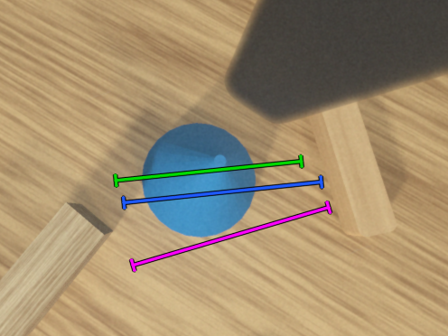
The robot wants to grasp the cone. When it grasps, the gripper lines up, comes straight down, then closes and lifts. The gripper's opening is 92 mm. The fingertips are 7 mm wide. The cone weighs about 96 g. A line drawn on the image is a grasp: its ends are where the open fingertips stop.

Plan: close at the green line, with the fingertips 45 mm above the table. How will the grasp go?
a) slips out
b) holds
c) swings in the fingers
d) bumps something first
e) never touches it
b
